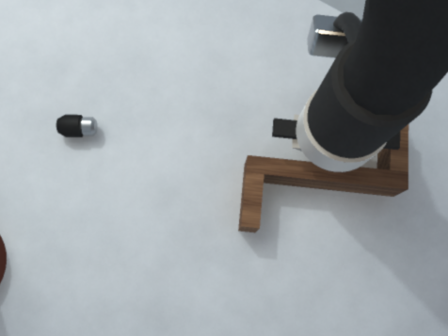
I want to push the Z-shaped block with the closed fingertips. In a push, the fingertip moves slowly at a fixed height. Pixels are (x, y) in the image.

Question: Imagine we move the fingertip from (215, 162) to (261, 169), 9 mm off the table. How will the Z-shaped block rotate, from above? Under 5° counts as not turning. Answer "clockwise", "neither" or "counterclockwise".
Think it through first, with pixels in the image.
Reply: In the image, it goes mostly right.
The center of mass is at (322, 176).
The push's line passes through the center of mass.
Pushing right, through the center of mass, slides it with almost no turn.
Answer: neither
